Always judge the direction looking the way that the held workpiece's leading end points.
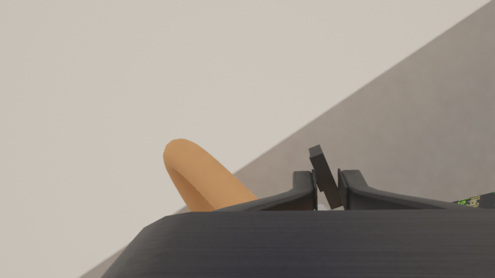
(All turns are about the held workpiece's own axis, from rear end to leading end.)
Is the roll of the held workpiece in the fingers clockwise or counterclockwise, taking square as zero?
counterclockwise
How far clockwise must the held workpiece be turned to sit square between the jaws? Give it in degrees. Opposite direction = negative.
21
